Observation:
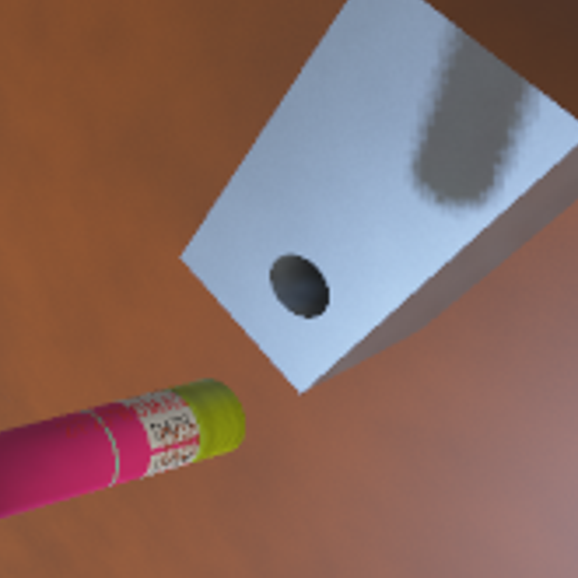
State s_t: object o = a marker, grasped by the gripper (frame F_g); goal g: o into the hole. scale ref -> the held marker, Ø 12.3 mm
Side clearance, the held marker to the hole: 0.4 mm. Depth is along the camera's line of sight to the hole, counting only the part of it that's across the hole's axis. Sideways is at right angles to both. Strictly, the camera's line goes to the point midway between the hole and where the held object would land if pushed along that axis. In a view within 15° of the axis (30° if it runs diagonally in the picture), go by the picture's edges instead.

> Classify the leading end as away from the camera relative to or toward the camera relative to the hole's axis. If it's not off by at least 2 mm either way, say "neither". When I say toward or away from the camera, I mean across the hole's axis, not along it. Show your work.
Leading end at (220, 413), hole at (298, 286)
Gap along the axis ≈ 36.1 mm
Pushed straight in, it lands at (382, 328)
Its miss has a component of 45.3 px toward the camera
Scale that way ≈ 4.24 px/mm
Offset = 45.3 / 4.24 = 10.7 mm
=> Toward
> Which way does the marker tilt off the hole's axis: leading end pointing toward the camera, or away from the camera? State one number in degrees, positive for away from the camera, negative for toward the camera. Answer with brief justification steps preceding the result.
If it were straight, the marker would be seen about 56° from end-on
It's seen about 49° from end-on
Its back end leans 56 - 49 = 7° toward the camera, so its leading end points away from the camera
=> 7
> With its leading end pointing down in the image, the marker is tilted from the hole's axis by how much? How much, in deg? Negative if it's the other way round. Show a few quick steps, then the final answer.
Leading end at (220, 413)
30 mm back along its center line: (65, 456)
If it were straight, that would be at (70, 492)
The difference has a component of 35.1 px up in the image
At about 6.74 px/mm, that's 35.1 / 6.74 = 5.2 mm
Its back end leans asin(5.2 / 30) = 10° that way, so its leading end points down in the image
=> 10
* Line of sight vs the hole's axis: 49 degrees
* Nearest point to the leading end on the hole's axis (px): (145, 362)
